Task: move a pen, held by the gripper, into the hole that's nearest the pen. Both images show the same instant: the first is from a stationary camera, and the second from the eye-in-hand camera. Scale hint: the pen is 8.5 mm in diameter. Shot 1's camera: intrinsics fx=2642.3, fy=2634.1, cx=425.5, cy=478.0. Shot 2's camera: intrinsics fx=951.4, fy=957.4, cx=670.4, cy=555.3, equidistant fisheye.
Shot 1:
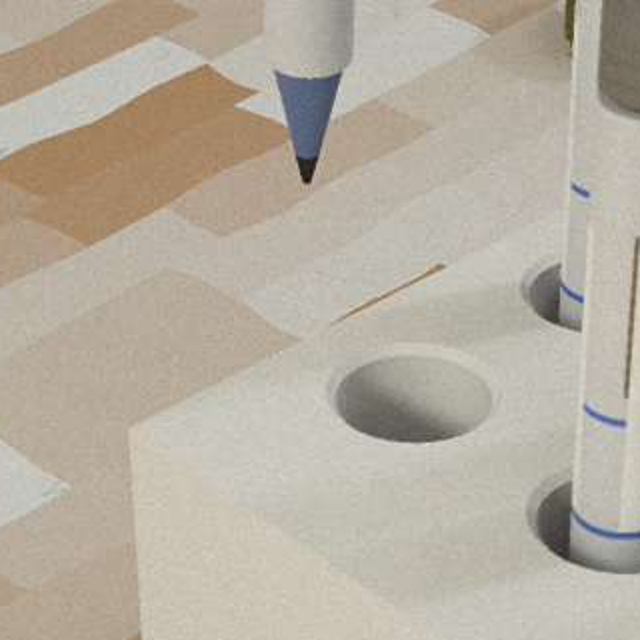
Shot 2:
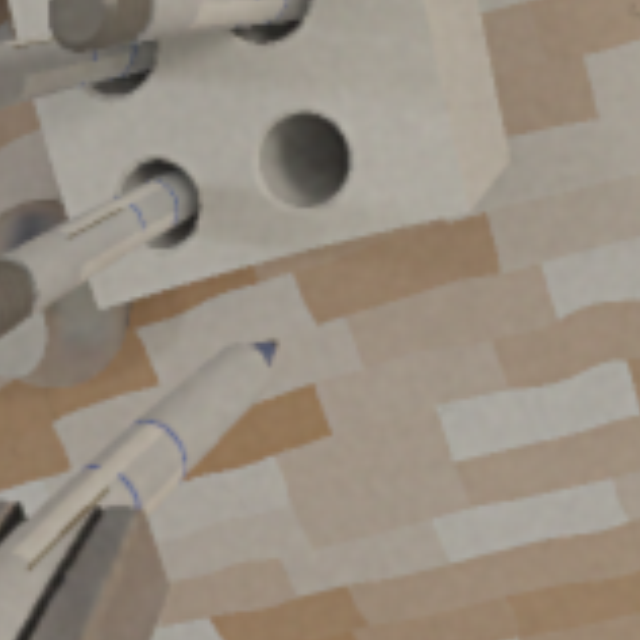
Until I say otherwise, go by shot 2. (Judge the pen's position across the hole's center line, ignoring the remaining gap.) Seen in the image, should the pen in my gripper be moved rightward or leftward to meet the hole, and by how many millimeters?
Rightward, 4.9 mm

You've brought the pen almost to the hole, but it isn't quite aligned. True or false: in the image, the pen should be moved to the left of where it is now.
False

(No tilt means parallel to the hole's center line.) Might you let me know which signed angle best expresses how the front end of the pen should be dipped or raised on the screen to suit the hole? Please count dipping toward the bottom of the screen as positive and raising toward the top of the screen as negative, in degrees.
-4°

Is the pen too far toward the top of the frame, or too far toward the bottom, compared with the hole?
Too far toward the bottom

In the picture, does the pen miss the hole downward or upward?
It misses downward in the picture.
